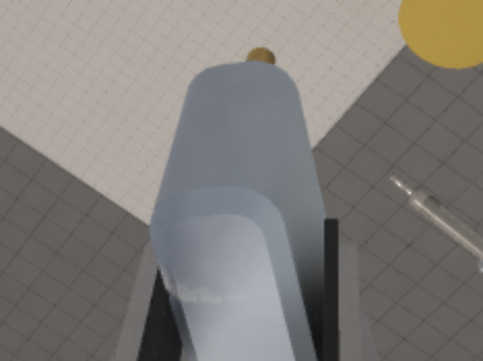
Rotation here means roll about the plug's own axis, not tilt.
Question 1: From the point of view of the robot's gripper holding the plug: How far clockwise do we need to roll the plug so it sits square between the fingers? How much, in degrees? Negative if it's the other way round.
9.7

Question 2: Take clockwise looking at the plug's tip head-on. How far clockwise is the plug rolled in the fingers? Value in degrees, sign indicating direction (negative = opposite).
9.7
